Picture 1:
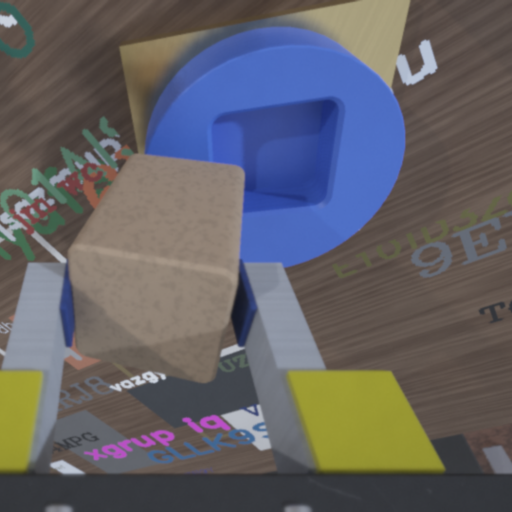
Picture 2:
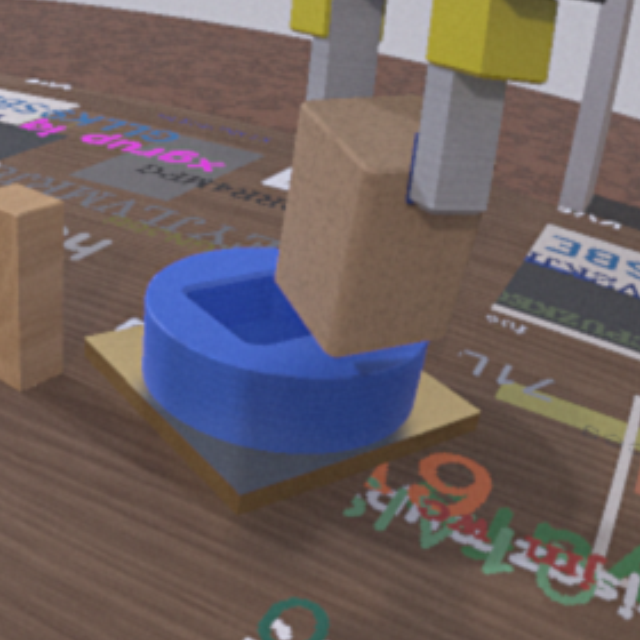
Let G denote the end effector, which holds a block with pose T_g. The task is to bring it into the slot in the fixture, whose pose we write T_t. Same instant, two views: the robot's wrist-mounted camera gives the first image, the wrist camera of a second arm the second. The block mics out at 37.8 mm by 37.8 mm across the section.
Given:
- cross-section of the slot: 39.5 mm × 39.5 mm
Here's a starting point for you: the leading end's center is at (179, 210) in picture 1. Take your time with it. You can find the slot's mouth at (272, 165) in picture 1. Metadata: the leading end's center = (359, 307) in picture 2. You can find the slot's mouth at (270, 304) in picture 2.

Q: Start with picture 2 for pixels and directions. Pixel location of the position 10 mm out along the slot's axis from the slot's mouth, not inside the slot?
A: (273, 274)

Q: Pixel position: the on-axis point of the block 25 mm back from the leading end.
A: (376, 231)

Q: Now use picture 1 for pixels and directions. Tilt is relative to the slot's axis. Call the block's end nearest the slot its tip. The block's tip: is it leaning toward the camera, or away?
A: away

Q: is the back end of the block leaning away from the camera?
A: no

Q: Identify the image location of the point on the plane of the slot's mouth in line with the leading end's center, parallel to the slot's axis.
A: (179, 189)

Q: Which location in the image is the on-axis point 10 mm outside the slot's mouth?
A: (278, 179)

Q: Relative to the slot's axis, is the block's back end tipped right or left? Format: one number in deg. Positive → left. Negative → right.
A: 8

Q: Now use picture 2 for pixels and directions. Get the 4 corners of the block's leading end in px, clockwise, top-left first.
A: (274, 278), (383, 262), (445, 337), (330, 359)

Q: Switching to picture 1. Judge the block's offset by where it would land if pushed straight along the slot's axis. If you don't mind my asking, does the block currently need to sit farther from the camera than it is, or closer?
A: closer

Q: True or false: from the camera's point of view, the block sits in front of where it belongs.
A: False

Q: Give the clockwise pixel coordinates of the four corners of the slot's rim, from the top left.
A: (211, 118), (342, 98), (326, 206), (216, 218)

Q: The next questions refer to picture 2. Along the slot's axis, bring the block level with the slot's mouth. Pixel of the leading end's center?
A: (351, 348)

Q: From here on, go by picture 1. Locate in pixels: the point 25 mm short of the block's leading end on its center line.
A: (167, 250)

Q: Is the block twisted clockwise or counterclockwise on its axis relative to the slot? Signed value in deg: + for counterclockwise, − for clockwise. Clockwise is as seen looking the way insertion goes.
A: -11

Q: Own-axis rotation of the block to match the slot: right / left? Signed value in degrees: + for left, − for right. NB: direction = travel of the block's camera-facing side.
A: 11
